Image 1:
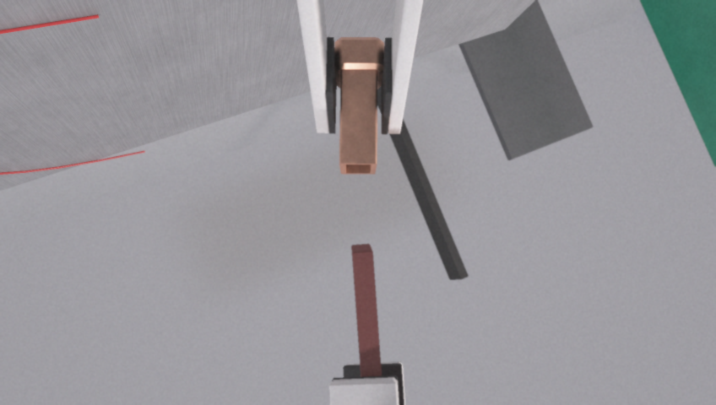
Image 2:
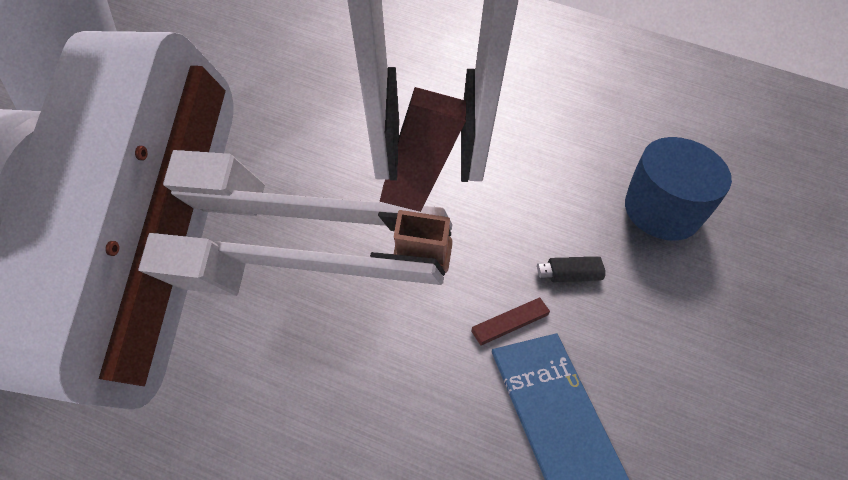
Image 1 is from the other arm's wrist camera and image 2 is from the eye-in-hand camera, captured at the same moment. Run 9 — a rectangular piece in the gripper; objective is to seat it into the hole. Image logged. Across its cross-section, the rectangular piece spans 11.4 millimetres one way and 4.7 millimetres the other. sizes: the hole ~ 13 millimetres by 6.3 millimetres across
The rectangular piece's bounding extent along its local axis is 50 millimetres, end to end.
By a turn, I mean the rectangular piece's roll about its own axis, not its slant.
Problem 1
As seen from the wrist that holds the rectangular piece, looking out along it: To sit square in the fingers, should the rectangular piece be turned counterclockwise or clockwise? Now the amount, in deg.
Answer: 9.5° counterclockwise

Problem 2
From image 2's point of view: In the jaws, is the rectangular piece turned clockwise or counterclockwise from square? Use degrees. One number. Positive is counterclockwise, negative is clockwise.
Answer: -9.5

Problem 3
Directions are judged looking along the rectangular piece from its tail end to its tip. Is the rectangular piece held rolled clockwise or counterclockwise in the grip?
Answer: Clockwise
